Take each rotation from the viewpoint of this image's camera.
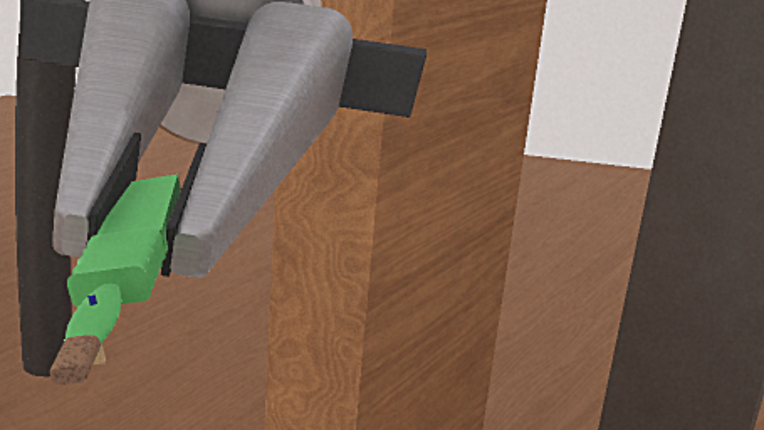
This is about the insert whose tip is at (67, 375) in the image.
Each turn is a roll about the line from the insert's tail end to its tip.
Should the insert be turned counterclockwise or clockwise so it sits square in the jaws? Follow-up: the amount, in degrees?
clockwise, 19.6°
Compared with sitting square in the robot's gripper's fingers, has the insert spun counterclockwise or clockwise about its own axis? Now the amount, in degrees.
counterclockwise, 19.6°
